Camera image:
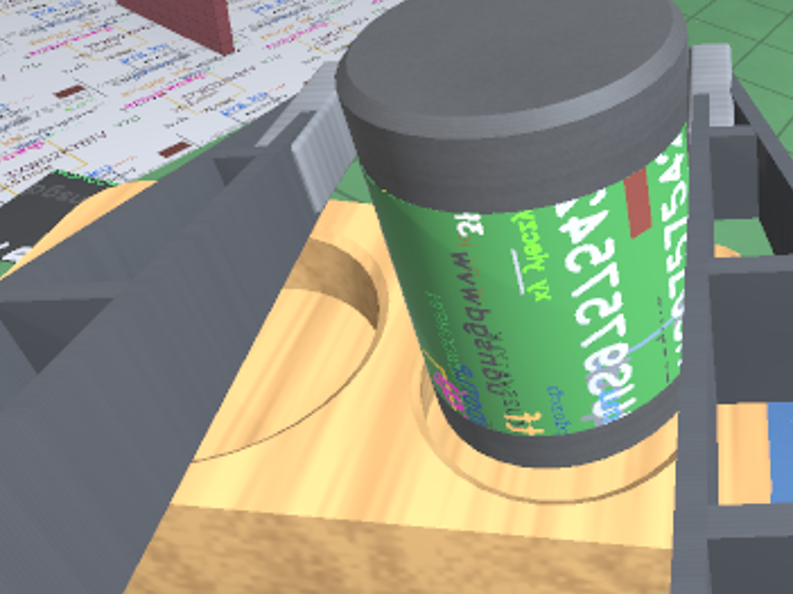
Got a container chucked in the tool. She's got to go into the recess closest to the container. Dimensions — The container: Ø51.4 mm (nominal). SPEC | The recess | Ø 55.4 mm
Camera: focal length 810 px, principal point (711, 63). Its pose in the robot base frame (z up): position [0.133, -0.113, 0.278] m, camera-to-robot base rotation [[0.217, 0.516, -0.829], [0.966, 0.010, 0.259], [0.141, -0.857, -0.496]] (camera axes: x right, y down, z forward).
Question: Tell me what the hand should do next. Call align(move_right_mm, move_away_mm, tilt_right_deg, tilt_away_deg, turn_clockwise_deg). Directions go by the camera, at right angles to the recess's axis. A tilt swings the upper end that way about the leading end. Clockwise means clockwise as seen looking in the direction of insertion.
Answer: align(-1.5, 3.2, 11, -1, 0)

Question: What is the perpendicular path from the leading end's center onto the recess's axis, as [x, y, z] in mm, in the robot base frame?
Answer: [-3.4, -1.0, 0.0]

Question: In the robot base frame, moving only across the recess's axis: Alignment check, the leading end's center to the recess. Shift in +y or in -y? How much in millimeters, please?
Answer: -y, 1.0 mm

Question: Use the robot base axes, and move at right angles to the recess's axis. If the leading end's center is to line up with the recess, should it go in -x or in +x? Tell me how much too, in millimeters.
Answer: -x, 3.4 mm

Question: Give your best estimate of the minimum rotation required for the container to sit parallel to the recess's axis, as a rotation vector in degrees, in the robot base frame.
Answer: [-11, 3, 0]

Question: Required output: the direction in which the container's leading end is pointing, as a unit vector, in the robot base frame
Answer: [0.05, 0.18, -0.98]
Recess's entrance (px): (567, 359)
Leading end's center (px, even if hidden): (575, 350)
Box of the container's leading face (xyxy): [449, 263, 698, 464]
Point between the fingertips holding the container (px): (531, 83)
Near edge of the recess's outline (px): (556, 493)
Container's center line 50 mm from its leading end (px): (535, 136)
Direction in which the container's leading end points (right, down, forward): [0.05, 0.87, 0.50]
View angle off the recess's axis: 39 deg
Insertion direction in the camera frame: [-0.14, 0.86, 0.50]
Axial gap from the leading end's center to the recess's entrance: 6.5 mm
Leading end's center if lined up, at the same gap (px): (569, 337)
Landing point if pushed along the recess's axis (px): (573, 373)
